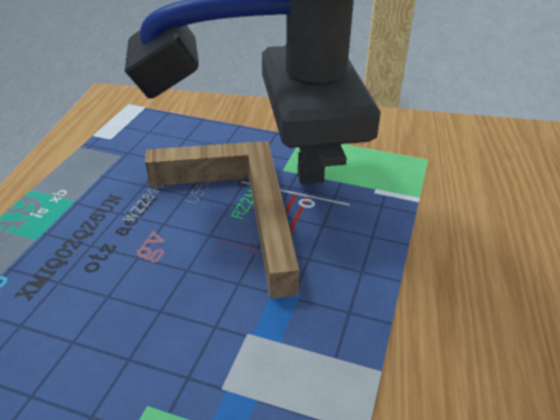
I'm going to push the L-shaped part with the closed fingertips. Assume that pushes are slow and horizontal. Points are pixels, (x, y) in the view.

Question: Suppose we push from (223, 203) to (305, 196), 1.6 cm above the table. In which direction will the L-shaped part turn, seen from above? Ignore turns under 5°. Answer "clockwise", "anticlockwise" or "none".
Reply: anticlockwise
